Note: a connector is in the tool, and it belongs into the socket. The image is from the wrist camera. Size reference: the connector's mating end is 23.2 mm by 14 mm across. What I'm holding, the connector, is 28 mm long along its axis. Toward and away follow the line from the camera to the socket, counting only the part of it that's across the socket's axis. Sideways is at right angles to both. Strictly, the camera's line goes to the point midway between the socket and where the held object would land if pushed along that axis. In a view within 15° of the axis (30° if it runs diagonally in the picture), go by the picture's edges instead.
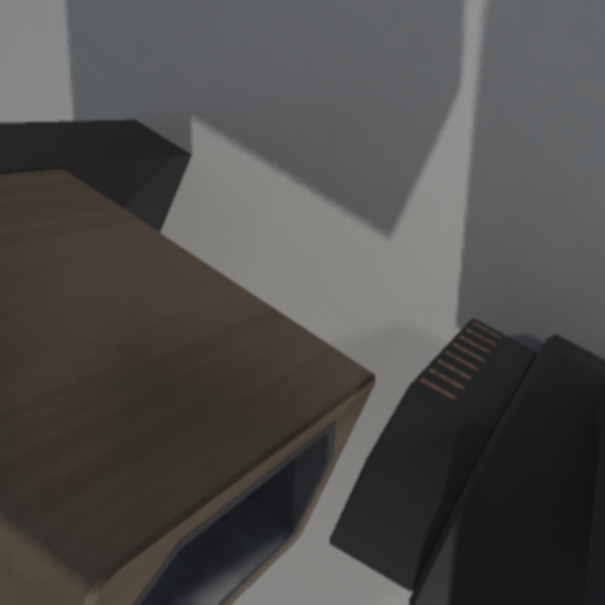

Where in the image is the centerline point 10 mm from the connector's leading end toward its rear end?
(505, 456)
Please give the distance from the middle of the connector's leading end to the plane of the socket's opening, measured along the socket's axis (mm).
4.7
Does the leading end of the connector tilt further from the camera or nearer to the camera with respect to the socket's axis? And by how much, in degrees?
2° nearer
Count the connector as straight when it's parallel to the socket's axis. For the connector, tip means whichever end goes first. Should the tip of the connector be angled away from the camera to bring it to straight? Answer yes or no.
yes
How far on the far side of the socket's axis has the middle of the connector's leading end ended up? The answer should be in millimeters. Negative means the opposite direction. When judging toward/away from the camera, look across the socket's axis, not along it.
+5.1
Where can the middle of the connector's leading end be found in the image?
(416, 405)
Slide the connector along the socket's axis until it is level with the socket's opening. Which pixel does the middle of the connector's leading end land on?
(377, 380)
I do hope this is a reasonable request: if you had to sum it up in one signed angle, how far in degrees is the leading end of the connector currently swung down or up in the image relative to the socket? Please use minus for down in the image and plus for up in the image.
-4°
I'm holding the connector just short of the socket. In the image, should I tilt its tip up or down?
Up
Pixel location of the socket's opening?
(231, 552)
